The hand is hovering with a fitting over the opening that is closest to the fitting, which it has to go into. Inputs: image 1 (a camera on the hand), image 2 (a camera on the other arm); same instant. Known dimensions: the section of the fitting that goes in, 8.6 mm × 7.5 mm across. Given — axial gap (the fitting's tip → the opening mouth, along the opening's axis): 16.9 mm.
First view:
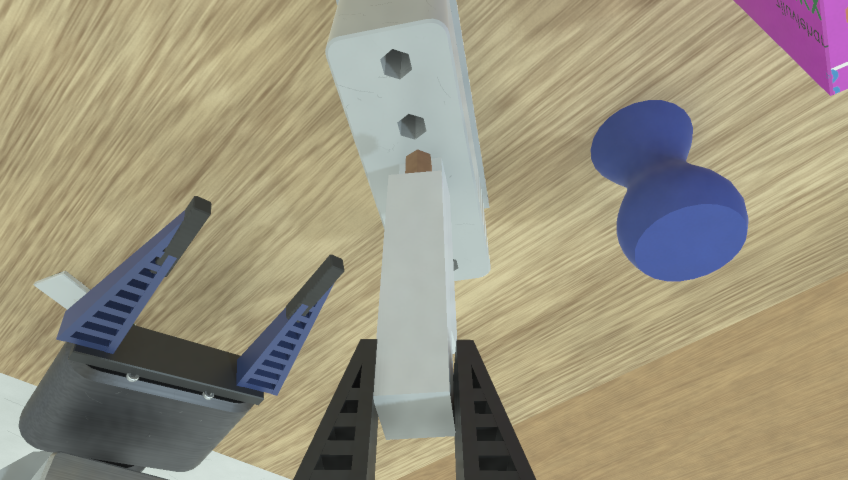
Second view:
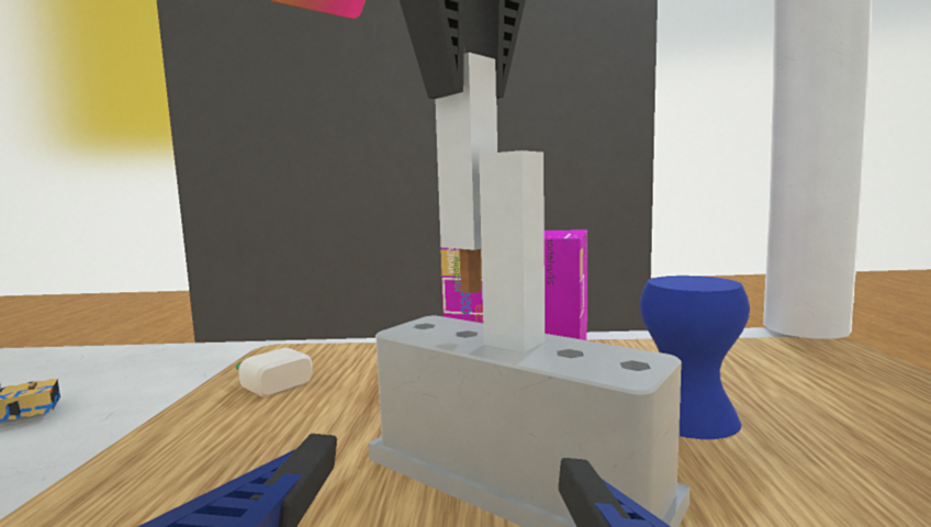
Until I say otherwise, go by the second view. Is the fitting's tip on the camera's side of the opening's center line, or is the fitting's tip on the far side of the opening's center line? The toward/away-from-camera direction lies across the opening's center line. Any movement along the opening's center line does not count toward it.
Far side
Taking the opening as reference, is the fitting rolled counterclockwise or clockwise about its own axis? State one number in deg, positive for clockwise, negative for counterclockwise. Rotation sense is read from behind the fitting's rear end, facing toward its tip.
5
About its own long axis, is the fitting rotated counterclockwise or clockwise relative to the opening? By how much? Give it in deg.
5° clockwise
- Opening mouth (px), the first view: (411, 126)
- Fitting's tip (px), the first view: (418, 160)
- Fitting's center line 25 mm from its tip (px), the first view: (418, 214)
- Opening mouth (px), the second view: (466, 334)
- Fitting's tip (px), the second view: (471, 291)
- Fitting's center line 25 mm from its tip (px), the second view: (469, 226)
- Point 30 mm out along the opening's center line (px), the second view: (464, 258)
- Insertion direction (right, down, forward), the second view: [0.03, 0.99, 0.15]
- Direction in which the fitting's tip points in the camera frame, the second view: [0.03, 0.99, 0.15]
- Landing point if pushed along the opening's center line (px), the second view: (472, 333)
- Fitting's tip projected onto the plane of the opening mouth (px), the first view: (419, 129)
